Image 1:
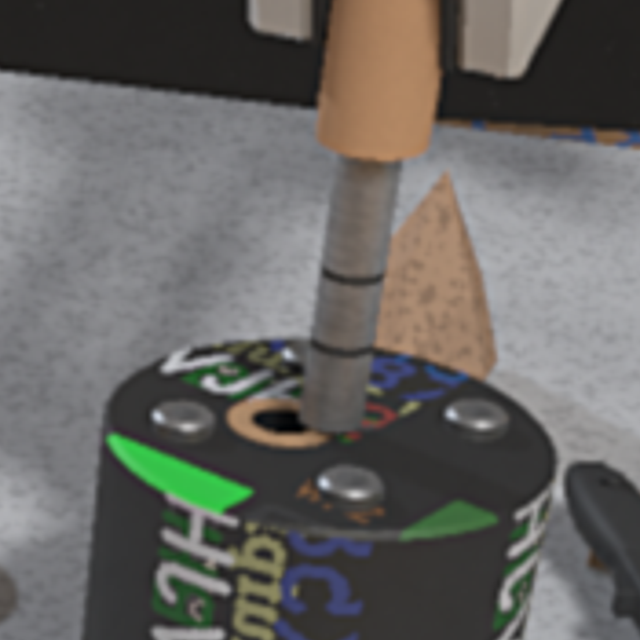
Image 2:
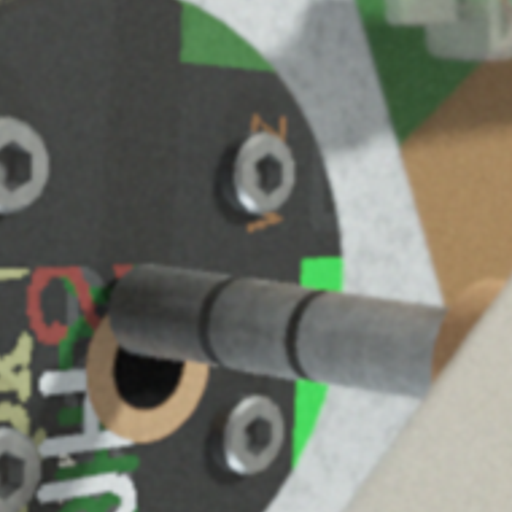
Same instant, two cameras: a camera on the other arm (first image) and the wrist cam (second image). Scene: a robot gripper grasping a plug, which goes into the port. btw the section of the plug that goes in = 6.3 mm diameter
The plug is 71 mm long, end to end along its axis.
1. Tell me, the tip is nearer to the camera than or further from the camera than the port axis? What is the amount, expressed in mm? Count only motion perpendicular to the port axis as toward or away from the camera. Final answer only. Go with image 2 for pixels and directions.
nearer, 2.6 mm
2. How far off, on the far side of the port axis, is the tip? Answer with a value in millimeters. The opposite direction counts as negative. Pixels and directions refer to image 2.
-2.6
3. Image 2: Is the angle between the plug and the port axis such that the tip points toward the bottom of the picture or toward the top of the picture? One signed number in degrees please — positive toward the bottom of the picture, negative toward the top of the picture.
0.0
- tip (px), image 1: [329, 427]
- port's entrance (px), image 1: [283, 421]
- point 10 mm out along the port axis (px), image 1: [295, 330]
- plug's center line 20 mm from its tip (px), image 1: [357, 239]
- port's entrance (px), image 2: [149, 365]
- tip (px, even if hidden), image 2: [134, 307]
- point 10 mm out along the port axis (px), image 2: [257, 383]
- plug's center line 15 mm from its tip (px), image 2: [301, 332]
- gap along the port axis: 0.3 mm
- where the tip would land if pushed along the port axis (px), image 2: [131, 306]
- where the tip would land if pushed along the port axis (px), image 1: [329, 430]
